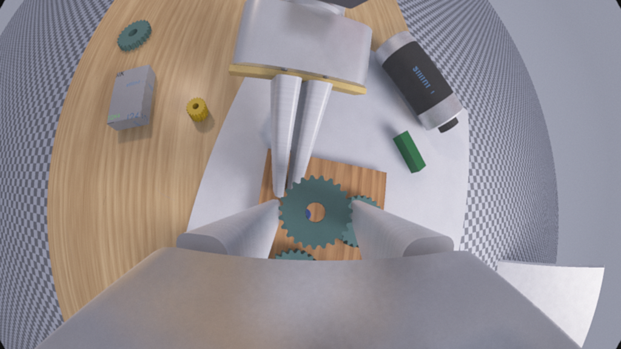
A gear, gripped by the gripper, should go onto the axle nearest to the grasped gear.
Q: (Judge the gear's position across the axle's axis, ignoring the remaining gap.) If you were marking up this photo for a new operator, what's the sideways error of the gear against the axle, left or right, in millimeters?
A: Right, 2 mm

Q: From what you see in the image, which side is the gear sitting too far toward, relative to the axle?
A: The right

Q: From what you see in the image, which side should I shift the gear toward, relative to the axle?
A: The left

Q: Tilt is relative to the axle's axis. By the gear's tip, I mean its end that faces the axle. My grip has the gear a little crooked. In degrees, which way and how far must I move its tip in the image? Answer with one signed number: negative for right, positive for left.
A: 16°

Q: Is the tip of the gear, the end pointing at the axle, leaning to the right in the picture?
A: Yes

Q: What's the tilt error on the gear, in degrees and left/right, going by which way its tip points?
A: 16° right

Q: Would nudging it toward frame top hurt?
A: Yes

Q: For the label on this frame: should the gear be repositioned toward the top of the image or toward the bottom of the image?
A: Bottom
